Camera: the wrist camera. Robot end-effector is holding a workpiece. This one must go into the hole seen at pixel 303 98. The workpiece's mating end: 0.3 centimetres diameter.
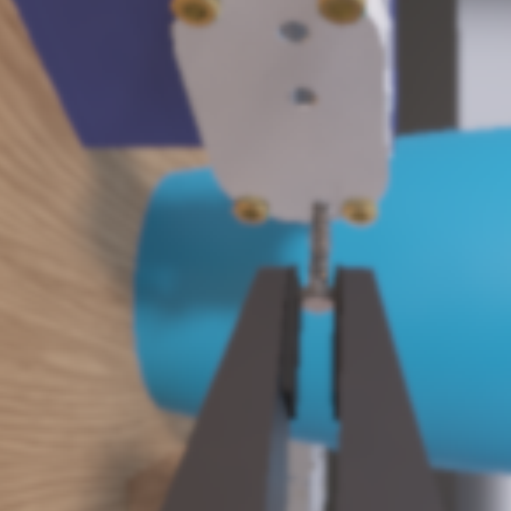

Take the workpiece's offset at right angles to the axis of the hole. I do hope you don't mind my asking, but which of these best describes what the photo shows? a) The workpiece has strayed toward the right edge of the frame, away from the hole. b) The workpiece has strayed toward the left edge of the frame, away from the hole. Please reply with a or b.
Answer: a
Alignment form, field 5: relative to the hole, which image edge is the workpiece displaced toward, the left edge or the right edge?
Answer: Right edge
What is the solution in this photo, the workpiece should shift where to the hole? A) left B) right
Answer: A
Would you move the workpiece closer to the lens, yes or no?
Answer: Yes
